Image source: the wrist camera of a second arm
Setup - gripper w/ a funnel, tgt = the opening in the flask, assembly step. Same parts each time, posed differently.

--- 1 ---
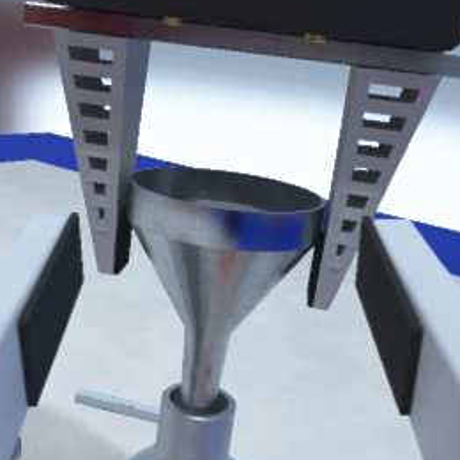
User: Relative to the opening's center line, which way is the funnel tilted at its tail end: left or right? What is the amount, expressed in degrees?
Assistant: 0°

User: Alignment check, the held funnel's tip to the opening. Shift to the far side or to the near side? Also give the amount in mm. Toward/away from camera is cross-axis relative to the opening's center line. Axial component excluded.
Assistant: Far side, 2 mm
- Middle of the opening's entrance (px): (199, 399)
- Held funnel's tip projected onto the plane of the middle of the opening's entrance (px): (197, 402)
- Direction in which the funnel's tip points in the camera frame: [-0.12, 0.95, 0.28]

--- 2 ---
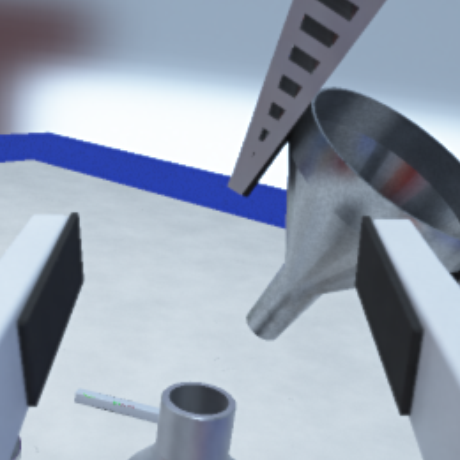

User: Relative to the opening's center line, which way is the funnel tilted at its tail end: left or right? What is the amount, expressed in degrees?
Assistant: Right, 24°

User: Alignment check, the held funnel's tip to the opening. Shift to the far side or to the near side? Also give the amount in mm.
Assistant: Far side, 1 mm
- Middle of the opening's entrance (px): (199, 399)
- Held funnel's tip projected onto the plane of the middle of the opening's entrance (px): (248, 408)
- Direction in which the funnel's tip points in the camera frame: [-0.47, 0.67, 0.58]

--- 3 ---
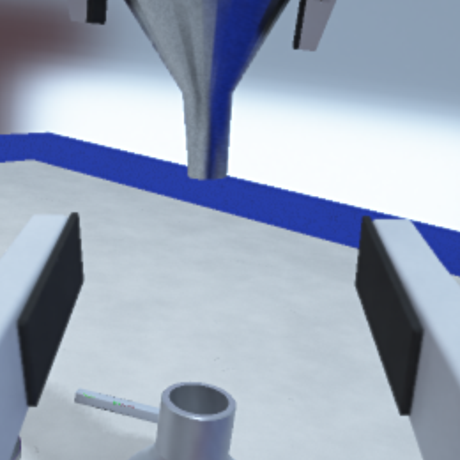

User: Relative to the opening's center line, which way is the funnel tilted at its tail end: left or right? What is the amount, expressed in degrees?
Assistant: Left, 8°

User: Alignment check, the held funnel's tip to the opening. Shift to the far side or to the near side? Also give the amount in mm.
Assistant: 0 mm
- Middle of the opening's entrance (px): (199, 399)
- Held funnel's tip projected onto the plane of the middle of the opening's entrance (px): (178, 395)
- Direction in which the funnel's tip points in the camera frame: [0.01, 0.96, 0.27]

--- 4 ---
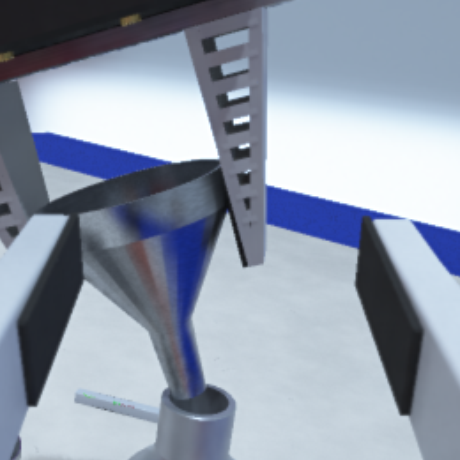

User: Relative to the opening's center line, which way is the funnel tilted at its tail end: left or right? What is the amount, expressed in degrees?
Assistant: Left, 22°

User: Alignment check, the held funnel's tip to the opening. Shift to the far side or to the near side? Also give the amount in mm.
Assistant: 0 mm
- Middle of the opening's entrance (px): (199, 399)
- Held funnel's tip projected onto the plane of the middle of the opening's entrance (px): (187, 397)
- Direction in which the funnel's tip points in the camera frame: [0.26, 0.93, 0.25]

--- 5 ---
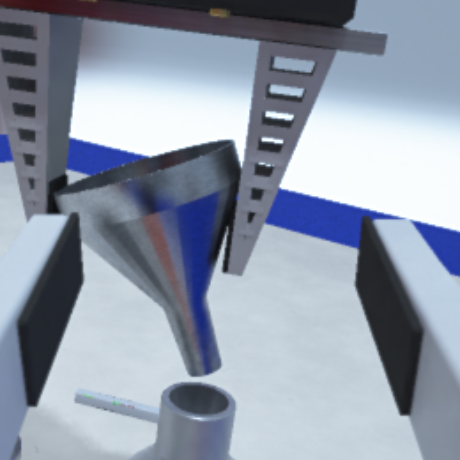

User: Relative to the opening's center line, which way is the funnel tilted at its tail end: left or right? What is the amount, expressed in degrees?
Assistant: Left, 23°

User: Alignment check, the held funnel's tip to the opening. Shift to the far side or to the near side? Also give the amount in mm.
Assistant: Near side, 5 mm
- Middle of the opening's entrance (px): (199, 399)
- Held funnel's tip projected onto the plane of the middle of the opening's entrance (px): (201, 391)
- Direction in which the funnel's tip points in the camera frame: [0.28, 0.94, 0.21]

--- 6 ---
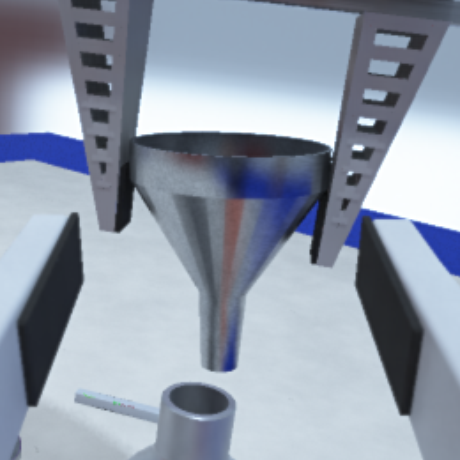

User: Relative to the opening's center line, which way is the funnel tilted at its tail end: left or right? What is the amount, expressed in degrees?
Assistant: Left, 5°

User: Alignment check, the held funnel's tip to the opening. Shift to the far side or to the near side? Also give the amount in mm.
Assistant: Far side, 3 mm
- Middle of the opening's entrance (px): (199, 399)
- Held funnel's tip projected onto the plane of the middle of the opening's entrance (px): (212, 406)
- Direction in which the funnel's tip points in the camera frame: [-0.03, 0.96, 0.27]

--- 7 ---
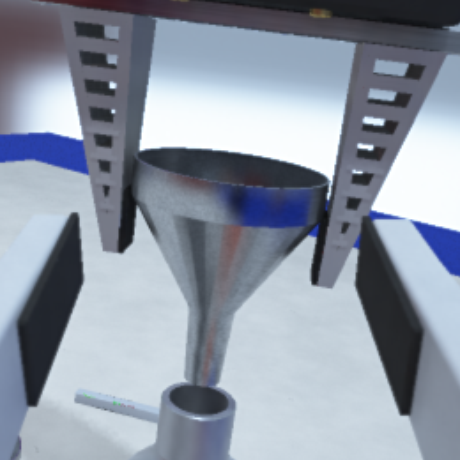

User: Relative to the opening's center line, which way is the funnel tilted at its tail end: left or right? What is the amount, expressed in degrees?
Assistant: 0°

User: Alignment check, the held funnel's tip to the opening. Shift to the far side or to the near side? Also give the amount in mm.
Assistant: 0 mm
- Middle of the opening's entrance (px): (199, 399)
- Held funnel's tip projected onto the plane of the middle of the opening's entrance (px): (199, 399)
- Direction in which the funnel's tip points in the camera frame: [-0.12, 0.95, 0.28]

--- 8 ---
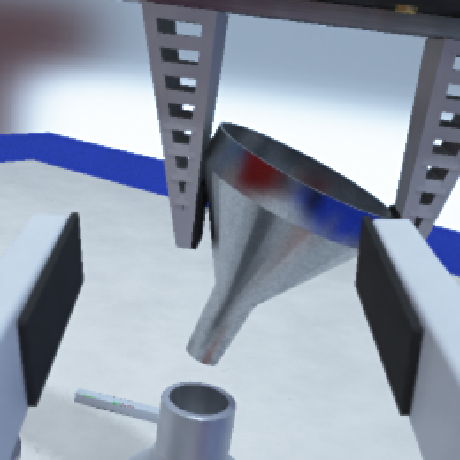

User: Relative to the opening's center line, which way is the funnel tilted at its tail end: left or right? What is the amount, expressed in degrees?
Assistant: Right, 19°

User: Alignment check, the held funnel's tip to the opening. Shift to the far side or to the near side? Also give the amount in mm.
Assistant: Near side, 4 mm
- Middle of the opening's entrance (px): (199, 399)
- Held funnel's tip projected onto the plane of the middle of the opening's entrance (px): (196, 391)
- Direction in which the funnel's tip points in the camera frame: [-0.44, 0.84, 0.31]
